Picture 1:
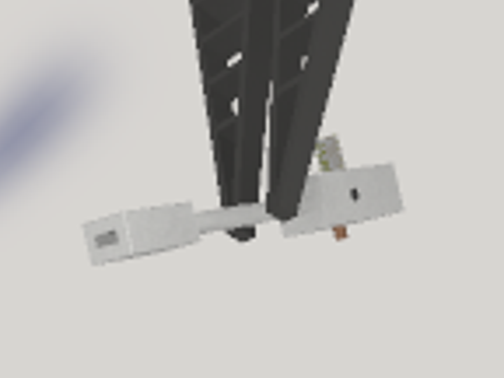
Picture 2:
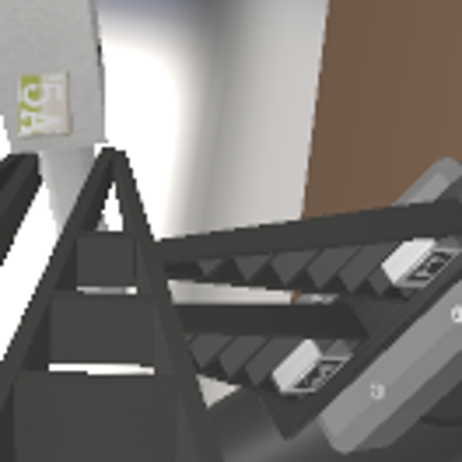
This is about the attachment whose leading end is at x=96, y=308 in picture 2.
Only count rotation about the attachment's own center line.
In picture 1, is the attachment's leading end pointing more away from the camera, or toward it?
toward
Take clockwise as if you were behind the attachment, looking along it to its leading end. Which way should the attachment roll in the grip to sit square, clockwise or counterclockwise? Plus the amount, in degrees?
clockwise, 9 degrees
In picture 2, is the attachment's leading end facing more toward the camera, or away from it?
away
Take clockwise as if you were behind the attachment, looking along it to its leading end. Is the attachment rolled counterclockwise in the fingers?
yes
